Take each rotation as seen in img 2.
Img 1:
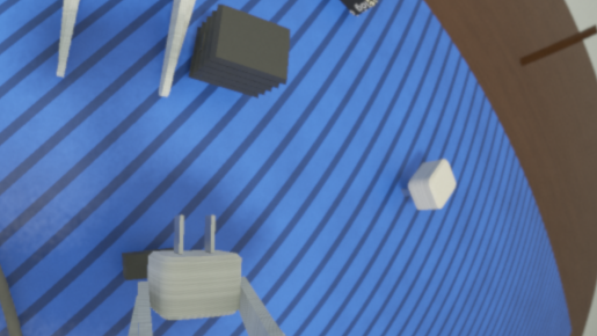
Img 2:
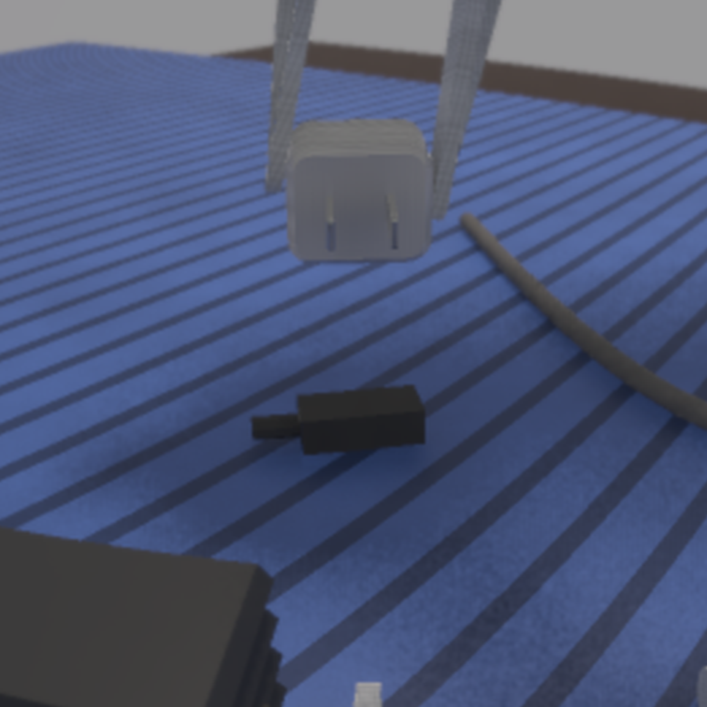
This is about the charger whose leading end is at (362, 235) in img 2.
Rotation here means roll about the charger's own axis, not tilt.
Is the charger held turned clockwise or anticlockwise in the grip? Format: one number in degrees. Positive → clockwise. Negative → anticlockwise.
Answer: -12.3
